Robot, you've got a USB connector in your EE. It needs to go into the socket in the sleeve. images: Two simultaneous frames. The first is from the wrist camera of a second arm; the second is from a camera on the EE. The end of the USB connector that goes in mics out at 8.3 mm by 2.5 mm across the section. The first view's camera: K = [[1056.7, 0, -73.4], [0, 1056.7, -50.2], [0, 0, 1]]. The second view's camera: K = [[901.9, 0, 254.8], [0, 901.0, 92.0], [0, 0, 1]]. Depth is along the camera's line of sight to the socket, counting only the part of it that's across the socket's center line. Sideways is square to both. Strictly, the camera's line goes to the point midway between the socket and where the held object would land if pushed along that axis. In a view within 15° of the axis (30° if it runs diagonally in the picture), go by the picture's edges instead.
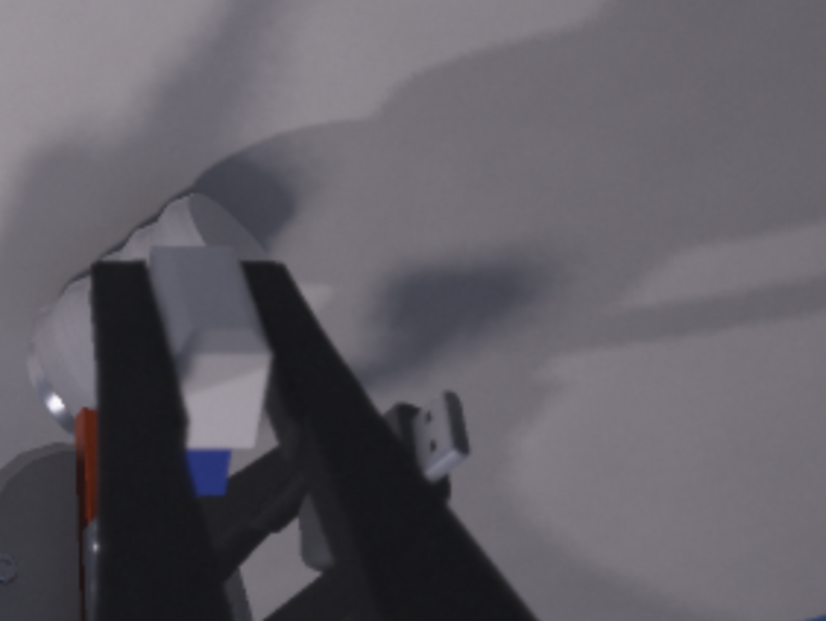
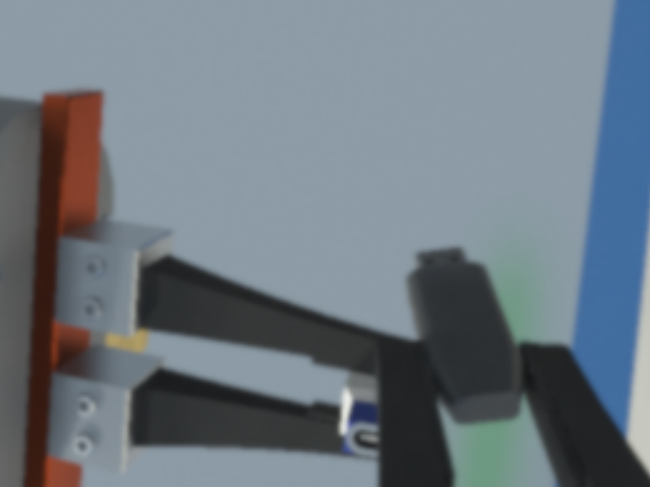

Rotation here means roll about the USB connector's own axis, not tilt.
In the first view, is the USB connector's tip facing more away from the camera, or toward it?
Toward
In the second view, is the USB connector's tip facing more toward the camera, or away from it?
Away
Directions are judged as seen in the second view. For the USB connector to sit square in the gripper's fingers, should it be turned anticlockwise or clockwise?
Clockwise
